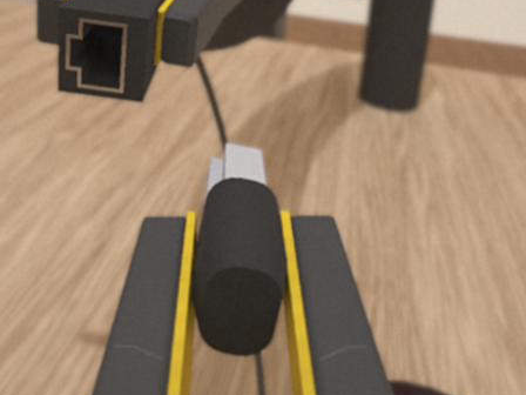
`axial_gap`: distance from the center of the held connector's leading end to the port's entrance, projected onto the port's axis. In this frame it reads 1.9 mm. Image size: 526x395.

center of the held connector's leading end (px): (237, 174)
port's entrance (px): (101, 56)
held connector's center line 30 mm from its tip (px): (239, 285)
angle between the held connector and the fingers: 12°
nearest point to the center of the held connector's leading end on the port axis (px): (98, 60)
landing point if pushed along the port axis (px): (237, 168)

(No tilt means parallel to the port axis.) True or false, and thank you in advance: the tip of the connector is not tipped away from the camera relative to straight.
False

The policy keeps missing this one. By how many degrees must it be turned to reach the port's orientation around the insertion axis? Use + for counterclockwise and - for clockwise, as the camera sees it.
4°

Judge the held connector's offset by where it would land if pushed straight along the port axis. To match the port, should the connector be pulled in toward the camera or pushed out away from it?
Pulled in

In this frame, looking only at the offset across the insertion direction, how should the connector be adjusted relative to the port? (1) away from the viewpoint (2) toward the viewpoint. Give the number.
2
